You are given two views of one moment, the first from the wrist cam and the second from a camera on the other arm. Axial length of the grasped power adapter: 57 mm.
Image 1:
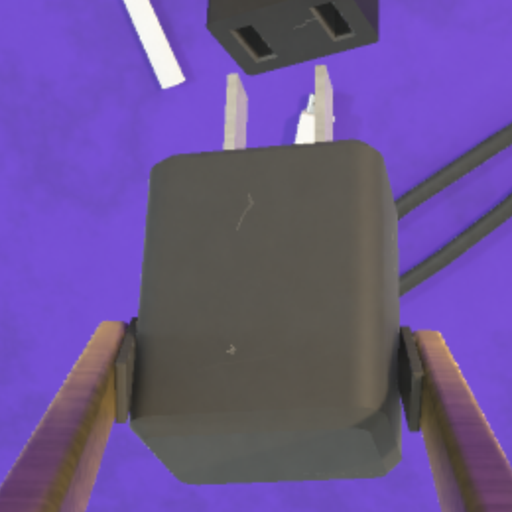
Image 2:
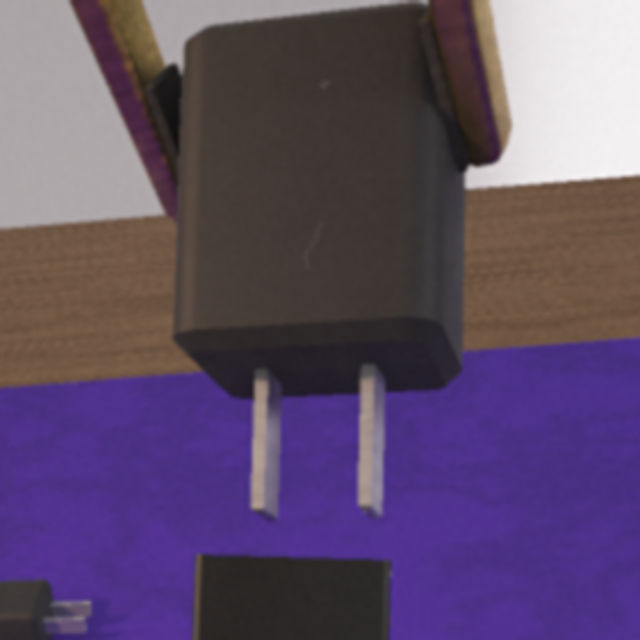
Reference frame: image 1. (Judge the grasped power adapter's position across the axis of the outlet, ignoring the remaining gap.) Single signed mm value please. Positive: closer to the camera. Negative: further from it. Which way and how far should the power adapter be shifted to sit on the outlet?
2.6

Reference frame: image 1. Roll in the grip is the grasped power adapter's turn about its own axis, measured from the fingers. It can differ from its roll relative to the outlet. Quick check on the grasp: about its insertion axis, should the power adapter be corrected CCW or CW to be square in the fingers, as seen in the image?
CW

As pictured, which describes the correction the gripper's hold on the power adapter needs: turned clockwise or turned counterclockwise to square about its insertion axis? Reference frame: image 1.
It needs to be turned clockwise.

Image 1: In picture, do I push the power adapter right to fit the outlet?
Yes

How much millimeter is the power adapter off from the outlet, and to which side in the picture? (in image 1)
1.6 mm to the left

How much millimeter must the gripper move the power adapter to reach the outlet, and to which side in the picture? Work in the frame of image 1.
1.6 mm to the right

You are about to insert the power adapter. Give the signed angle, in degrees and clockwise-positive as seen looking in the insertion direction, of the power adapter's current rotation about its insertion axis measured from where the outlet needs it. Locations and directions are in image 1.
+14.7°

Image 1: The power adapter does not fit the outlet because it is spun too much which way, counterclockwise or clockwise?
clockwise
